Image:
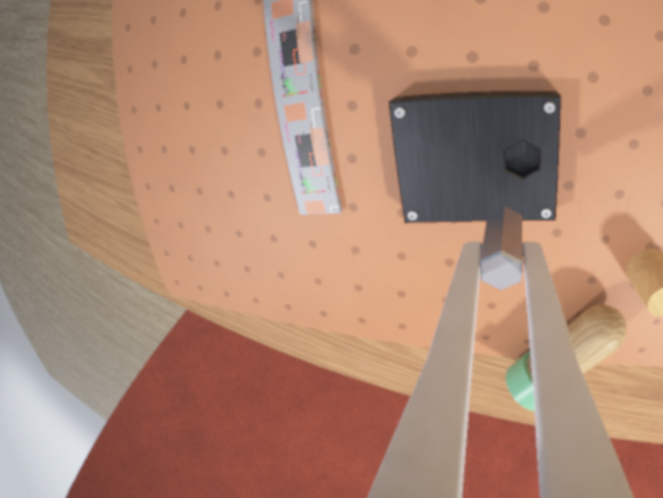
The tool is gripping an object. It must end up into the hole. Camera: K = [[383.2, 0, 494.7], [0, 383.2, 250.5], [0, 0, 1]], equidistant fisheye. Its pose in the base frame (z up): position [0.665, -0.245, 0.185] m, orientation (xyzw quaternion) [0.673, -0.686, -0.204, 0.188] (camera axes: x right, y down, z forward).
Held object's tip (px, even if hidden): (504, 223)
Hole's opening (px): (522, 159)

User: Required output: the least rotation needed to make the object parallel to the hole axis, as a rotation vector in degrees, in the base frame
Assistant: [2, 0, 0]

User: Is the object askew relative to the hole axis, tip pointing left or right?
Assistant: Right

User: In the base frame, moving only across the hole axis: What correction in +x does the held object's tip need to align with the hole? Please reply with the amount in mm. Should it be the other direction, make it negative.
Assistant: 16.0
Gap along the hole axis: 33.0 mm
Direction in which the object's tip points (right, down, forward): [0.06, -0.53, 0.84]

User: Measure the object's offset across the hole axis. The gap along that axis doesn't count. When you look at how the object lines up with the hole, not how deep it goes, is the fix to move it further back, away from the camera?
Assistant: No

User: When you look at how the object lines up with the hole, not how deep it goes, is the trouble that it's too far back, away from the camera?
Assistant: Yes
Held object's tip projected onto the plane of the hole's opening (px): (504, 191)

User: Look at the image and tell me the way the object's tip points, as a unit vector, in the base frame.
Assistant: [0.00, -0.04, -1.00]
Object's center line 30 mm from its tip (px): (501, 265)
